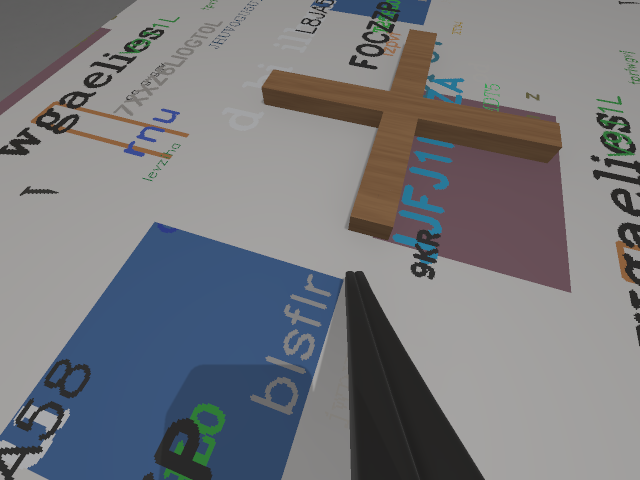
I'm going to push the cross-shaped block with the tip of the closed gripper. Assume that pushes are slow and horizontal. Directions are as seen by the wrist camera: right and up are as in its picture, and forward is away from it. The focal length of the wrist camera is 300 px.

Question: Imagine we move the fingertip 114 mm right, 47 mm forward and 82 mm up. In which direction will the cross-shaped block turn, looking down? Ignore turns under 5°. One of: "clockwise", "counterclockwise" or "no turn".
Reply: counterclockwise

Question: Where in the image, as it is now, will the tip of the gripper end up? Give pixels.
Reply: [550, 121]

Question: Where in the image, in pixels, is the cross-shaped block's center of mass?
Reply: [401, 113]
